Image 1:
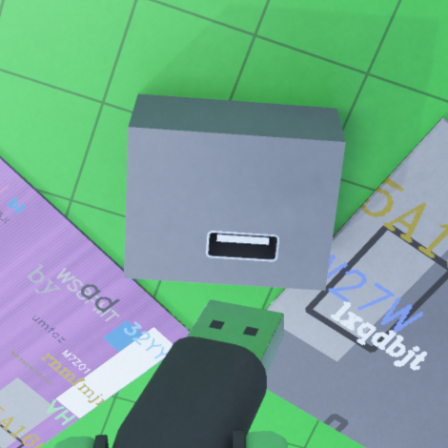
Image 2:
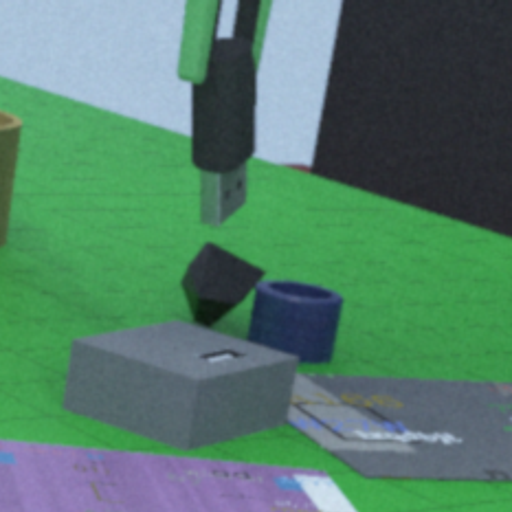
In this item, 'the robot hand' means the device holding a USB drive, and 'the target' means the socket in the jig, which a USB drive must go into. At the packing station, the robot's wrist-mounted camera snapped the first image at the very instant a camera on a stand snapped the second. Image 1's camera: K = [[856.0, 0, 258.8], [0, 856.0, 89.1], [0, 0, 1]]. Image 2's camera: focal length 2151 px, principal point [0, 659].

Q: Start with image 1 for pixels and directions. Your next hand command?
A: Tilt the USB drive's tail end 19 deg to the right, pivoting on its tip. Turn it 6 deg clockwise, as seen from its tail end. Shift the USB drive 0.7 mm to the left and 5.7 mm away from the viewer. Then push it straight in.
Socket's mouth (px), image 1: [242, 246]
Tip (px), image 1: [246, 317]
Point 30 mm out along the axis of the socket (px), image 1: [242, 354]
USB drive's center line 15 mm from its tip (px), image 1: [211, 382]
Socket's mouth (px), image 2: [222, 355]
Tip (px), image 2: [223, 213]
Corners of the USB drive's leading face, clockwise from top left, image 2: [199, 222], [227, 198], [247, 203], [218, 227]
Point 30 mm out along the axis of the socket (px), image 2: [247, 211]
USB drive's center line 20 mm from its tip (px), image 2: [223, 120]
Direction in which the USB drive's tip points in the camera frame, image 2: [0.06, 0.78, 0.62]
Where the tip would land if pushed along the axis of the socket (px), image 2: [200, 348]
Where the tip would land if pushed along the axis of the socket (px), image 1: [246, 219]
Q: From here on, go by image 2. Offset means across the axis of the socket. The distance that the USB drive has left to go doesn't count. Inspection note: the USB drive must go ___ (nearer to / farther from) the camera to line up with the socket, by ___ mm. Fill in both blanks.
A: Nearer to, 3.2 mm
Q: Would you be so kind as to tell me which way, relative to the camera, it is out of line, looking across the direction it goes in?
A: Away from the camera
